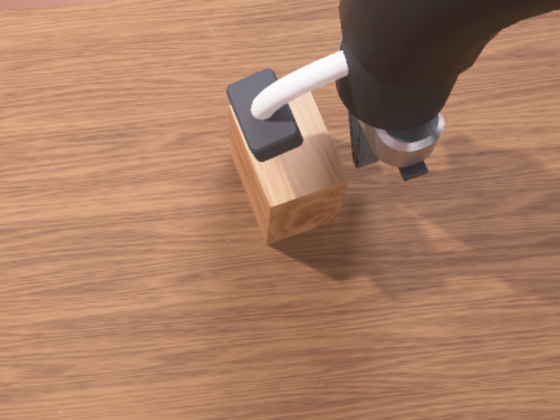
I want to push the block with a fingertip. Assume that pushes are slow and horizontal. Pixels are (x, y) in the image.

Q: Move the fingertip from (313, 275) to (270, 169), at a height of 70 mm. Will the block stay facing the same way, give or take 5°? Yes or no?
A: No

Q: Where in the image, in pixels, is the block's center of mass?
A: (285, 165)
